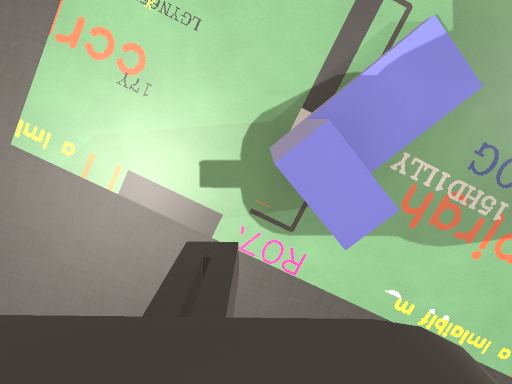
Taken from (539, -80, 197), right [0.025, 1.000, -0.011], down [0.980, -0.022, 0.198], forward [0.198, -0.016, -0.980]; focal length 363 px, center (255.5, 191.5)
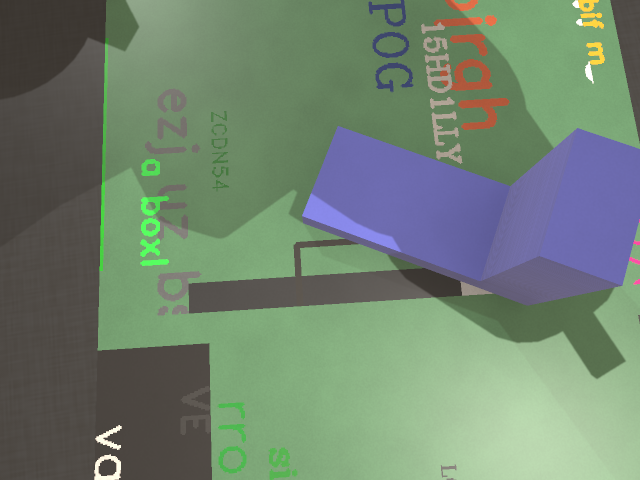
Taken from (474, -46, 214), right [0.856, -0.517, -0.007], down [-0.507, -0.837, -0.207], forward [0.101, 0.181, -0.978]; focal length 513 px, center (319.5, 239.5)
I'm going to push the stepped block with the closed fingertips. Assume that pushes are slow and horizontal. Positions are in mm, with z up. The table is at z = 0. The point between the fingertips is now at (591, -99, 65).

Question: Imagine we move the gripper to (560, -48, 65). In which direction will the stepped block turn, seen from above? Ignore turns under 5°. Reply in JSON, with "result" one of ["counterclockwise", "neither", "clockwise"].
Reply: {"result": "neither"}

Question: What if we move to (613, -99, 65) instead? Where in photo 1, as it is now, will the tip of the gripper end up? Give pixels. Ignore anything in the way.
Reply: (215, 311)

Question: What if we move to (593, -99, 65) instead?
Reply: (213, 261)
